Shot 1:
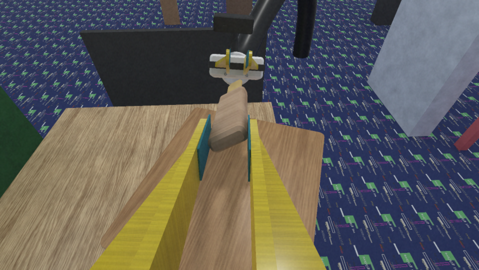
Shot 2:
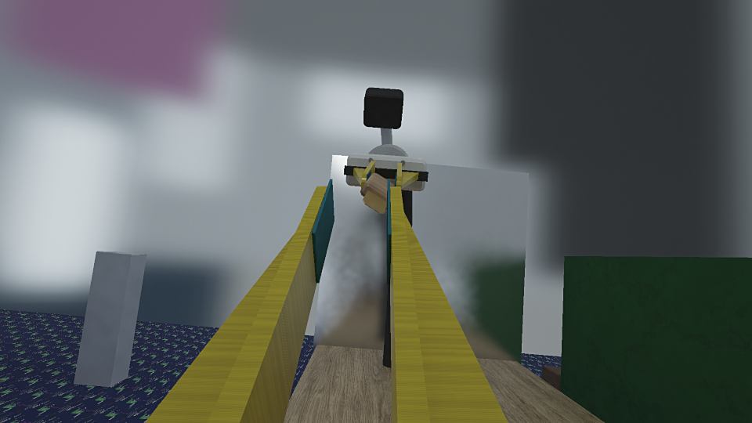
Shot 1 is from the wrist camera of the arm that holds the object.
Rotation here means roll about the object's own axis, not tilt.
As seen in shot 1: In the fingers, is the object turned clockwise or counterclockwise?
Counterclockwise

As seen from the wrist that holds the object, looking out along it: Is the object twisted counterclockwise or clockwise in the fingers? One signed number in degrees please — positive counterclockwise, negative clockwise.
28

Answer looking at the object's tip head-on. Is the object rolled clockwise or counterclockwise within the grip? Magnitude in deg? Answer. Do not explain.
Clockwise, 28°
